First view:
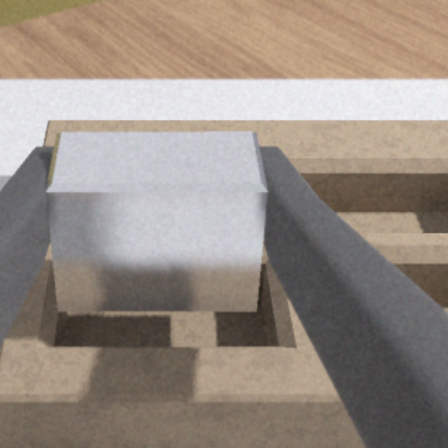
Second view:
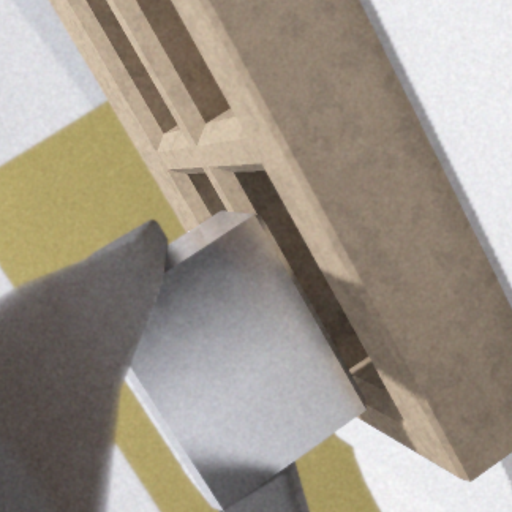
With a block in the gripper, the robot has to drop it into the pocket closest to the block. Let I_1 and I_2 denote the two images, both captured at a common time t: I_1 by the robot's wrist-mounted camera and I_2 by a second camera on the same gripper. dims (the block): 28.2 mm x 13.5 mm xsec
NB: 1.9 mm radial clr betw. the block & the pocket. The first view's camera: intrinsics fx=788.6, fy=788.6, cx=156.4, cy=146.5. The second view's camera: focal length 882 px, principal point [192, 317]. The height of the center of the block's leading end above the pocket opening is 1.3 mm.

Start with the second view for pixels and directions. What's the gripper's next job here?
It's lined up and straight, so slide it straight in.
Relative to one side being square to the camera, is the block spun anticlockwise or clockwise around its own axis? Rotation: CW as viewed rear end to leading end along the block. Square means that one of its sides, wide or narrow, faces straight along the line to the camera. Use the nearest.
clockwise
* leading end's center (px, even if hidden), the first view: [157, 282]
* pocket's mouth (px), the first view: [165, 293]
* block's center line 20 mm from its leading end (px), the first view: [156, 174]
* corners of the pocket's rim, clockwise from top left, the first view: [64, 253], [266, 253], [280, 337], [52, 337]
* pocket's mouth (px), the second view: [303, 290]
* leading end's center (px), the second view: [297, 304]
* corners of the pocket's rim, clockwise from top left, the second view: [220, 180], [264, 179], [393, 410], [334, 379]
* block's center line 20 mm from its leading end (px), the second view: [165, 393]
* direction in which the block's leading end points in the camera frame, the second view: [0.82, -0.55, 0.13]
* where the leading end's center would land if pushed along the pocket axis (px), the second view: [305, 298]
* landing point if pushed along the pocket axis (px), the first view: [157, 288]
